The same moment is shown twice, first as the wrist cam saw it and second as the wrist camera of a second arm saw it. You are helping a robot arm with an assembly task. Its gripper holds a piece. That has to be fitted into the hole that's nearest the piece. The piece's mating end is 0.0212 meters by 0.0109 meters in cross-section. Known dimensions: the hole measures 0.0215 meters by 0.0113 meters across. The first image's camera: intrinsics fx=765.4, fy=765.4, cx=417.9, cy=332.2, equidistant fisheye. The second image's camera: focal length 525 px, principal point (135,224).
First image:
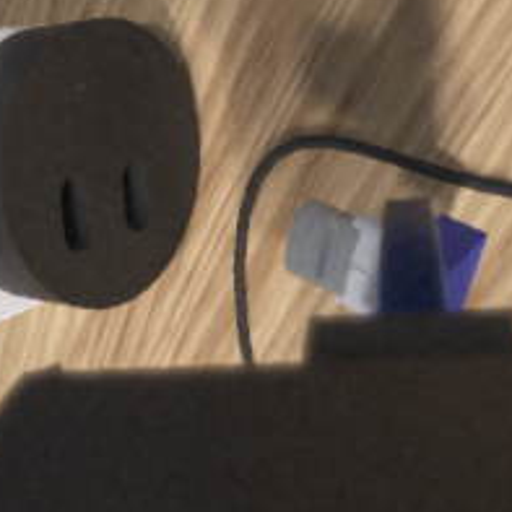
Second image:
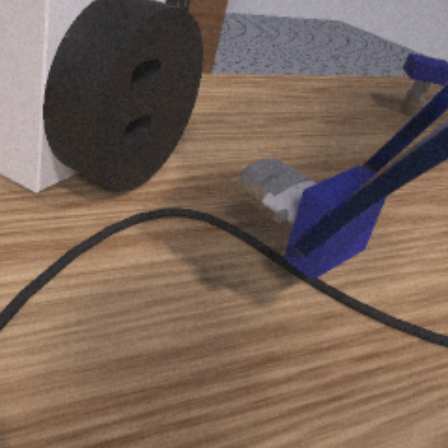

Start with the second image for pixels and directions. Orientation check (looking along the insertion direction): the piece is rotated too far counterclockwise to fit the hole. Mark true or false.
True
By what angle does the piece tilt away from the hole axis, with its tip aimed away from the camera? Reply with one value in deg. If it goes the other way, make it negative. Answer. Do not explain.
17
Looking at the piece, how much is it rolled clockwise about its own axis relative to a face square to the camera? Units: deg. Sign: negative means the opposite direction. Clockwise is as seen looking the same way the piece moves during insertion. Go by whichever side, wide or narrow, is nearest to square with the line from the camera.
-36
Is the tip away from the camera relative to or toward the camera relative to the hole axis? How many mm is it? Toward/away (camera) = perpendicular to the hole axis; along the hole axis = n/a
Toward, 7.7 mm
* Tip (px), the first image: (298,234)
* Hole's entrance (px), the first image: (136,195)
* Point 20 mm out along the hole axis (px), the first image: (189,199)
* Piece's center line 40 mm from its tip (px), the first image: (440,301)
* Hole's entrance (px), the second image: (137,129)
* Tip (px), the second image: (256,173)
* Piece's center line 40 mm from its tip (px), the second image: (345,227)
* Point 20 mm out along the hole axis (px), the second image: (175,146)
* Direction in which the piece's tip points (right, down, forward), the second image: [-0.59, -0.51, 0.63]
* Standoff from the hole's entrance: 59.0 mm
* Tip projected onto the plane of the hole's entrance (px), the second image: (131,120)
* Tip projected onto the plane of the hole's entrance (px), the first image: (125,219)
